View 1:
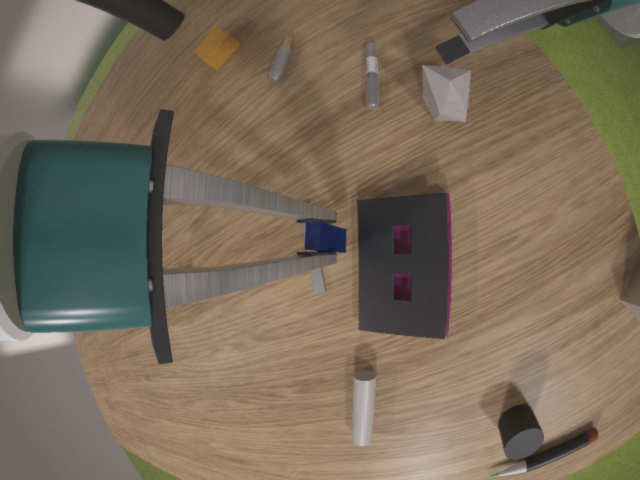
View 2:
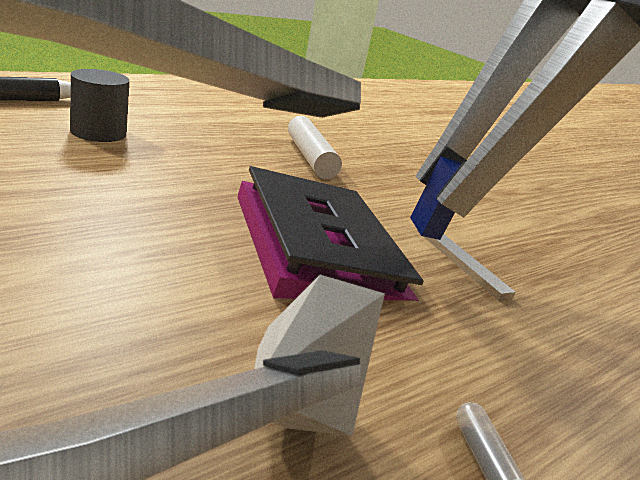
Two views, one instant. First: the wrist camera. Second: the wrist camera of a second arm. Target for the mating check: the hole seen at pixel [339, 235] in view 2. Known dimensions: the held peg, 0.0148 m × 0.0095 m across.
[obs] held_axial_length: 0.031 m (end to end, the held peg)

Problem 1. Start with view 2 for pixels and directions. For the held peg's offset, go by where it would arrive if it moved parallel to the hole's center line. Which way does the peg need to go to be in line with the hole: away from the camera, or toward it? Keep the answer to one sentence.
It needs to go toward the camera.
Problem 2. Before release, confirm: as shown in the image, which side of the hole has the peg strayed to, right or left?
Right
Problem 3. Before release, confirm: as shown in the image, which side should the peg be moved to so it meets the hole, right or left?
Left
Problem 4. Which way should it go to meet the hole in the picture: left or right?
Left
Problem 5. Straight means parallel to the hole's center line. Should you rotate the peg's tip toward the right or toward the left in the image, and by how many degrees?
Toward the right, 2°
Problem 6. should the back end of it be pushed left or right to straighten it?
left
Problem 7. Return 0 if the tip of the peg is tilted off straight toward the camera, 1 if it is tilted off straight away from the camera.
1
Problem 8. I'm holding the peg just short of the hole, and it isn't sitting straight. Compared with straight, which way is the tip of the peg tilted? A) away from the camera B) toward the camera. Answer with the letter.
A
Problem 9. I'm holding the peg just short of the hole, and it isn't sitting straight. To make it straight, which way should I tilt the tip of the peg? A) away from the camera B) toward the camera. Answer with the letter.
B
